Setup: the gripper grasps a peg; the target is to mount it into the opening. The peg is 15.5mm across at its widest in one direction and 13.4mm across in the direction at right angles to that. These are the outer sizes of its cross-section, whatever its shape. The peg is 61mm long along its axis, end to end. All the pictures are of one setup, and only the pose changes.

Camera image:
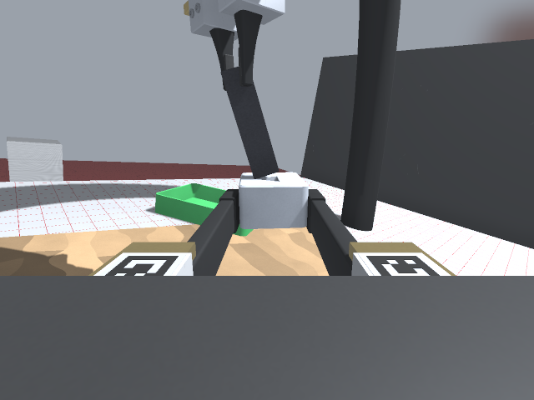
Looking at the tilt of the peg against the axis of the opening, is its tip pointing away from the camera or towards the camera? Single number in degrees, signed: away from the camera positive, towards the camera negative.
-1
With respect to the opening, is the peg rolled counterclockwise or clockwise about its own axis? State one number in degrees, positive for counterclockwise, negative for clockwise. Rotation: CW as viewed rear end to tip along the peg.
34
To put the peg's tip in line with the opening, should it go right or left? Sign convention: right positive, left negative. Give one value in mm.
2.0
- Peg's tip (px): (266, 174)
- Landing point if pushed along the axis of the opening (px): (266, 177)

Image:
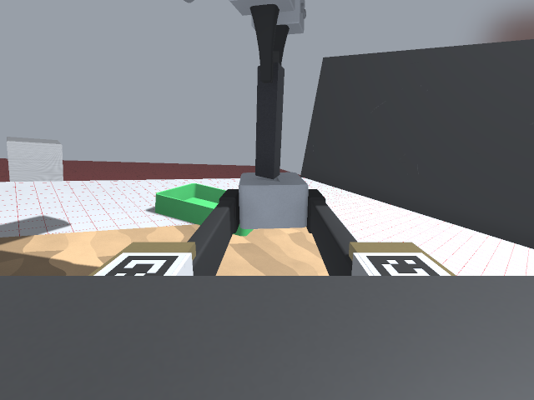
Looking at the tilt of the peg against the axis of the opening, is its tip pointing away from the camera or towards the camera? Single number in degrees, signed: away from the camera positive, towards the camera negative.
0
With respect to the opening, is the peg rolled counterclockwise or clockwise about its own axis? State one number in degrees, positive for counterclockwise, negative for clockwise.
-19
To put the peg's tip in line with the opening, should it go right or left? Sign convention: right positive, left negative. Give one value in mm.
-0.1
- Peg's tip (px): (269, 176)
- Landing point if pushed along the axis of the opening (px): (269, 178)

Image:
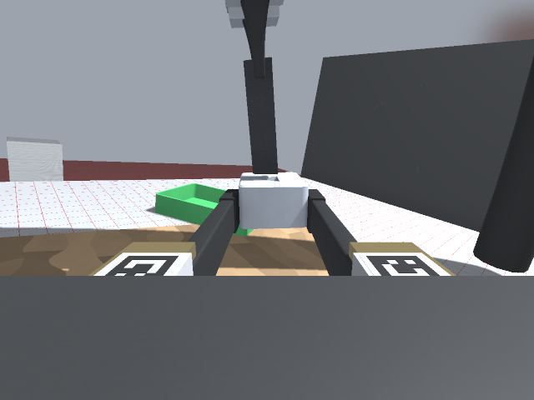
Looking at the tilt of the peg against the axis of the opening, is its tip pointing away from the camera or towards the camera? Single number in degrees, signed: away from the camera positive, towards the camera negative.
3
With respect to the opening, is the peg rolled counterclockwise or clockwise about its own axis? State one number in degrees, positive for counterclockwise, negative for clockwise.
9
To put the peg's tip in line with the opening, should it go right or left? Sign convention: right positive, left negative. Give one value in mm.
1.0
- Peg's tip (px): (267, 172)
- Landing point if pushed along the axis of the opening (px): (267, 178)

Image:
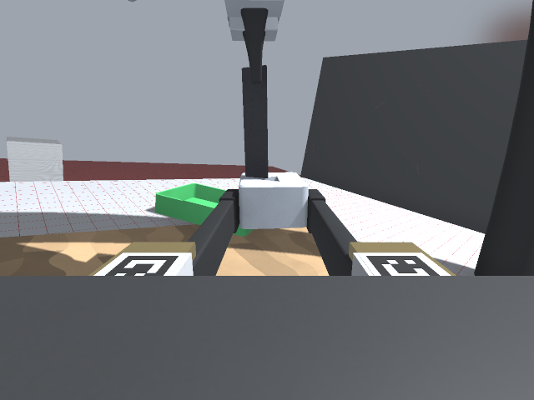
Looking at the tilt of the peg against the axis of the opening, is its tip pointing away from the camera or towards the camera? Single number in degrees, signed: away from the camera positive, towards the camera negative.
0
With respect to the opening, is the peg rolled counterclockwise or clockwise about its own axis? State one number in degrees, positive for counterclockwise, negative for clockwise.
-1
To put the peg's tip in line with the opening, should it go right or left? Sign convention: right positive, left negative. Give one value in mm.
5.5
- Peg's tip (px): (260, 176)
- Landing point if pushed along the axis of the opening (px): (260, 177)

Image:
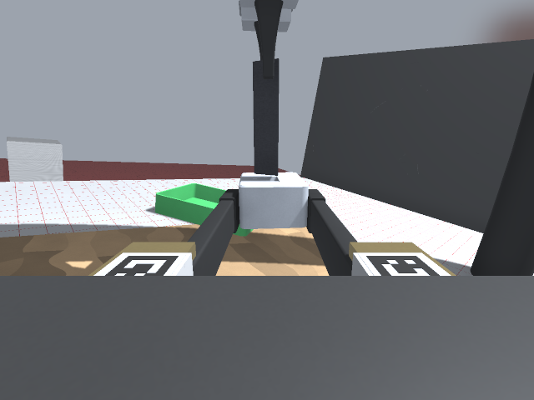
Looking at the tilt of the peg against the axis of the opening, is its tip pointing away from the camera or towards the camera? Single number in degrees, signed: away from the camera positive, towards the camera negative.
0
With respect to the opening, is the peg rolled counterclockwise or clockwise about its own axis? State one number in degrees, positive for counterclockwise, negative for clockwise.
0
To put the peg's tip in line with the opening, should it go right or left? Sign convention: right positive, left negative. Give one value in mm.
0.0
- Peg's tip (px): (269, 173)
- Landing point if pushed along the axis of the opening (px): (269, 178)

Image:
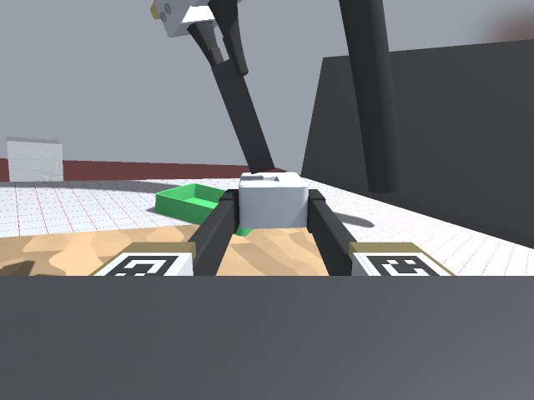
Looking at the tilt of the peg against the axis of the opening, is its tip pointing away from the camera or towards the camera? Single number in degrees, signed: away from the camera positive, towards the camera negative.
5
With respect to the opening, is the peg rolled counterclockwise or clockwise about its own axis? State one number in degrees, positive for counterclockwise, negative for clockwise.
8
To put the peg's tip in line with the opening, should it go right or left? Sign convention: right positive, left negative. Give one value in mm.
2.3
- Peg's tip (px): (265, 169)
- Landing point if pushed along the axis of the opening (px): (265, 178)

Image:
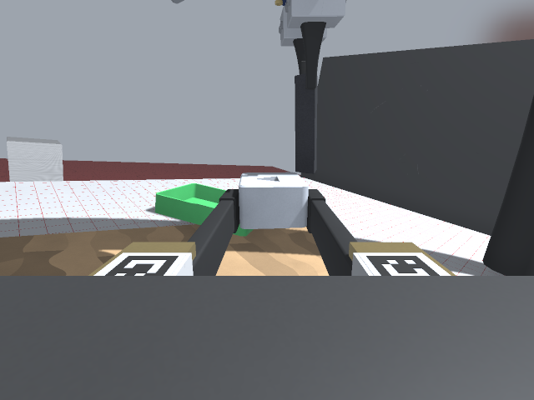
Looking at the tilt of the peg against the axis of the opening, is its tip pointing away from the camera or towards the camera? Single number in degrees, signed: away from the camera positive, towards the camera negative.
0
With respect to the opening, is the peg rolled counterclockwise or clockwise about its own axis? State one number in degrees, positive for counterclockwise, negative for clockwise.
-19
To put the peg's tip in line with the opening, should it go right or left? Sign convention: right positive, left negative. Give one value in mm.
-24.6
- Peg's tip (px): (308, 172)
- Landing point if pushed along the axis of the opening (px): (308, 172)

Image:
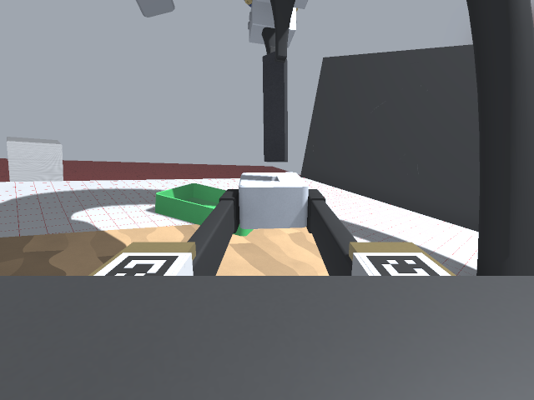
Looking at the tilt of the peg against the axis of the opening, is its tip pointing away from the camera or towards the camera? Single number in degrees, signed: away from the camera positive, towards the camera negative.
-11
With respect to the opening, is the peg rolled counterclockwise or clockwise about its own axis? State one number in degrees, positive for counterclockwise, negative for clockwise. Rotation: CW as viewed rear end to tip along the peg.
-14
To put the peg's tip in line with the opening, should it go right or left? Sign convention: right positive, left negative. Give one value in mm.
-5.6
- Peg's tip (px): (278, 161)
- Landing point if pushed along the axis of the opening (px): (278, 178)
